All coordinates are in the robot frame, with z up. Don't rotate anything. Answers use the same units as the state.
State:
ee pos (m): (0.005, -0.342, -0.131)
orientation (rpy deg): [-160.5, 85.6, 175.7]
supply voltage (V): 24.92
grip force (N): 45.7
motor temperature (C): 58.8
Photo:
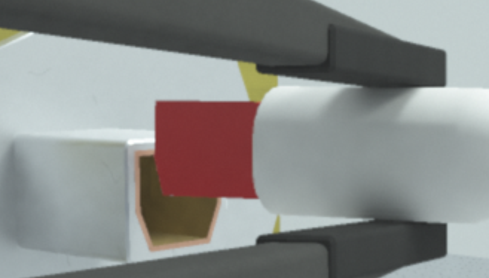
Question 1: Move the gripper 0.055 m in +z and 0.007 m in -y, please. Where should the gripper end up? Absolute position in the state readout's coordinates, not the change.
(0.005, -0.349, -0.076)
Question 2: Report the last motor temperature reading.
58.8 C
